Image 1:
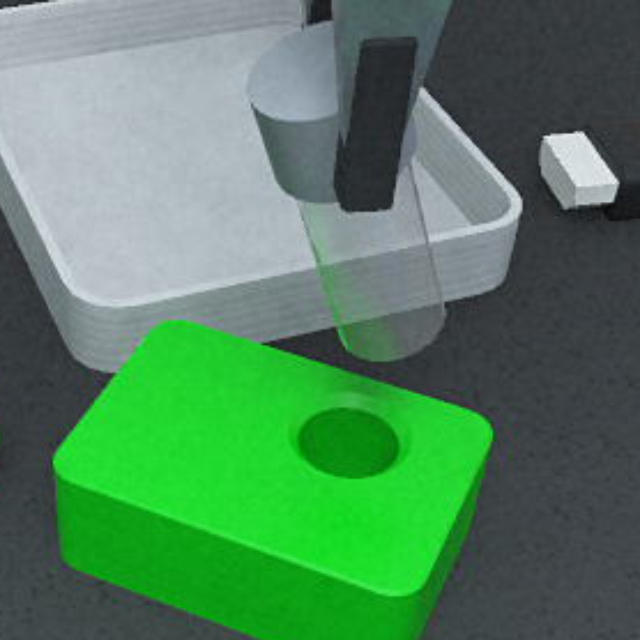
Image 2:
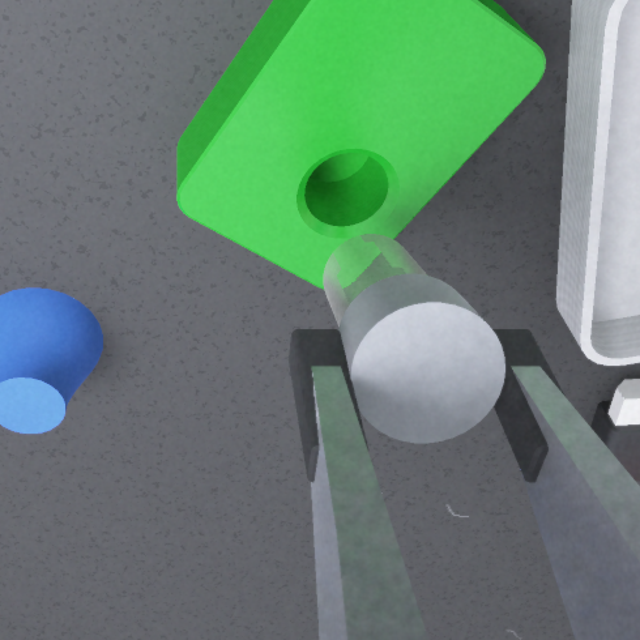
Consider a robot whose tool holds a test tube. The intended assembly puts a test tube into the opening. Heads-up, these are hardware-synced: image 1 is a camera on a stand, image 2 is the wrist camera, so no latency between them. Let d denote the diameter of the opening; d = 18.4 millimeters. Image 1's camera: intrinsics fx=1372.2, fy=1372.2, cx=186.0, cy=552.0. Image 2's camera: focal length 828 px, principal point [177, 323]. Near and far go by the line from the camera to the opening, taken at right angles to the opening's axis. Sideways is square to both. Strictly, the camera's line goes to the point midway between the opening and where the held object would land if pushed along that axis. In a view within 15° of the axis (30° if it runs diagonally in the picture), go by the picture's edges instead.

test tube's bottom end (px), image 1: [392, 324]
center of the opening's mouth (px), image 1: [349, 434]
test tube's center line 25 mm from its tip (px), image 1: [361, 213]
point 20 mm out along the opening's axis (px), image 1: [362, 348]
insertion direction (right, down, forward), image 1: [-0.02, 0.66, 0.75]
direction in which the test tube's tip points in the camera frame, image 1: [0.31, 0.56, 0.77]
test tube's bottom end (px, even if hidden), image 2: [367, 276]
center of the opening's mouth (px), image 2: [347, 195]
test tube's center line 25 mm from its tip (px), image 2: [391, 315]
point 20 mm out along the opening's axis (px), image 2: [363, 245]
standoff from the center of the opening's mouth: 24.1 mm
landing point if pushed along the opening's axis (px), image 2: [348, 214]
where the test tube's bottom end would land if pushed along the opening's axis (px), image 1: [374, 429]

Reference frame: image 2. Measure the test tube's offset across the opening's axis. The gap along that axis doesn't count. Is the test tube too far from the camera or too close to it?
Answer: Too far from the camera, by 4.7 mm.

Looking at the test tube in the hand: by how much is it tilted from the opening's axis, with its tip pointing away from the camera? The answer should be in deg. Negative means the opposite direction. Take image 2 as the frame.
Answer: +19

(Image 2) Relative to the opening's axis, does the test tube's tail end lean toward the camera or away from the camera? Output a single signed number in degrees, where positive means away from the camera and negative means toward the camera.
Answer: -19
